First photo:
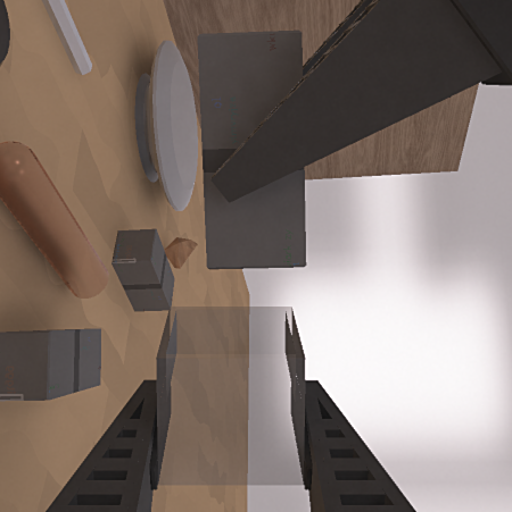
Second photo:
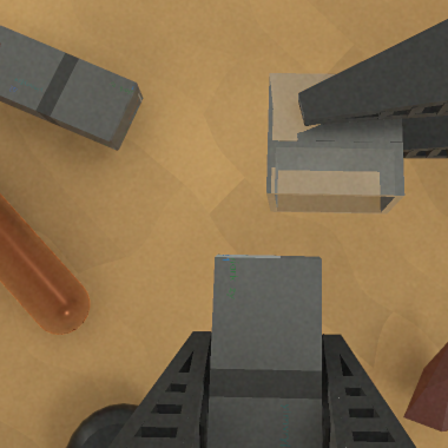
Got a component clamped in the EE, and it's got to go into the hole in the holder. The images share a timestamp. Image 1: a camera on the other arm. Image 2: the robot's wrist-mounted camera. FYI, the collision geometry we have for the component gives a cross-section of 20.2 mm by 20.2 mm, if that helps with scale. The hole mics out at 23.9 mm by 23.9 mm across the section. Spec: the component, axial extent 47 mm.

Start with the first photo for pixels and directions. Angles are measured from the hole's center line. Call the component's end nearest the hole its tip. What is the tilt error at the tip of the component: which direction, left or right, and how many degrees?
Right, 2°

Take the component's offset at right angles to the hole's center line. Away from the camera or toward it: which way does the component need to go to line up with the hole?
toward

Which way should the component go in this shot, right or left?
It should go left.

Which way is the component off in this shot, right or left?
It's off to the right.
